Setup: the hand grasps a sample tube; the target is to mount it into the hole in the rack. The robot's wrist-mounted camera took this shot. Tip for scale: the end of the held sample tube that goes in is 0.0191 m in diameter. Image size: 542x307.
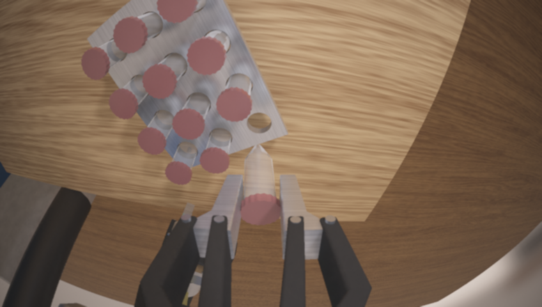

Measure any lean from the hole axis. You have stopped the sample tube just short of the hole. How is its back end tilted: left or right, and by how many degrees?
Right, 4°
